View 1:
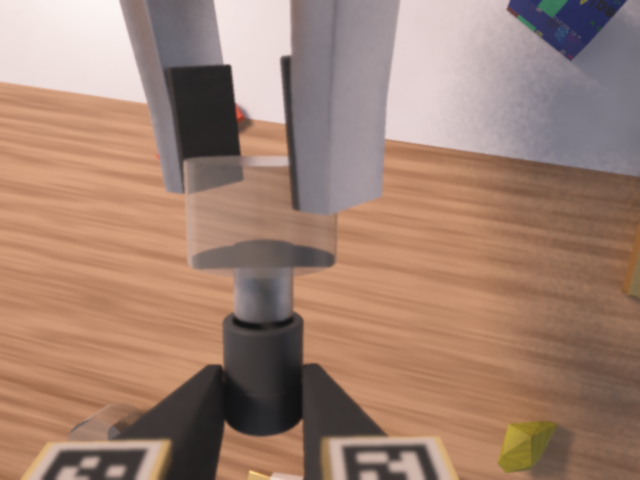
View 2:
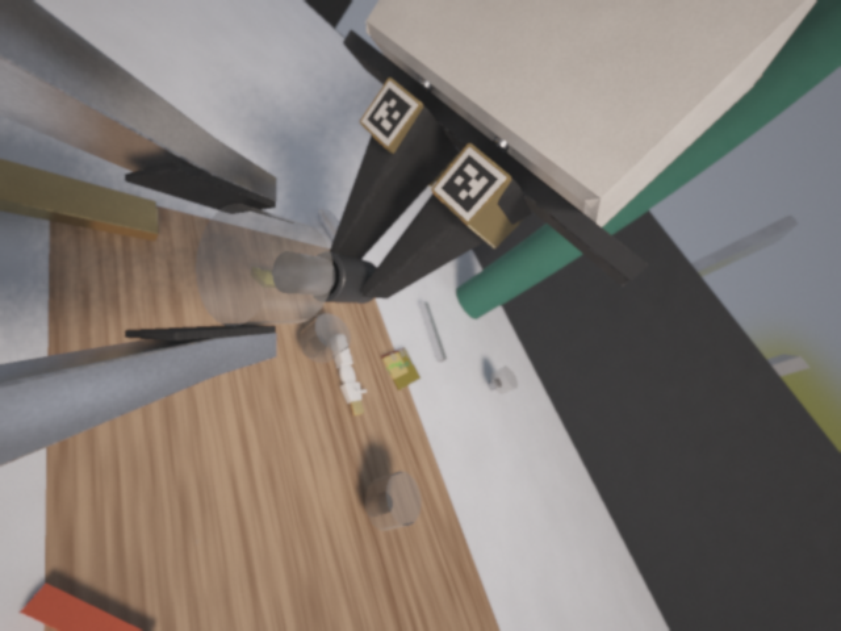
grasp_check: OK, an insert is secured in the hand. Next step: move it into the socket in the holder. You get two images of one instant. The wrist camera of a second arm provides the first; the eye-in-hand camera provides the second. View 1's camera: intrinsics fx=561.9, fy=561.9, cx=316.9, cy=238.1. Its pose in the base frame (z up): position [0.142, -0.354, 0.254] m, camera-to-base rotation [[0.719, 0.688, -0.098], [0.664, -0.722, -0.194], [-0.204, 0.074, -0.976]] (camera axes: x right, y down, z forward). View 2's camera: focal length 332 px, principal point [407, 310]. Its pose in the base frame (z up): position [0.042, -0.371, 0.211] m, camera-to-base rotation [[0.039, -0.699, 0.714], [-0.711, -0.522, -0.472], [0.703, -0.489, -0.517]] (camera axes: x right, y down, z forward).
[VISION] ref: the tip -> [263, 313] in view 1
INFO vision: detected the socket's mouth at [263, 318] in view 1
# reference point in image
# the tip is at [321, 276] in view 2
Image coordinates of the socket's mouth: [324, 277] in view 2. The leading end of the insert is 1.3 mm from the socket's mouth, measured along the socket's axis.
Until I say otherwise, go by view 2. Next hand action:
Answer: It's lined up and straight, so push it straight in.
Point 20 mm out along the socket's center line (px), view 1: [262, 231]
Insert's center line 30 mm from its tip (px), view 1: [262, 178]
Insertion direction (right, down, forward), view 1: [-0.01, 0.98, 0.20]
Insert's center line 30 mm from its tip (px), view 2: [244, 267]
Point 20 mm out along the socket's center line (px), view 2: [278, 271]
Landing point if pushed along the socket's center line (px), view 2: [323, 277]
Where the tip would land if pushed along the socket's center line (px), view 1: [263, 318]
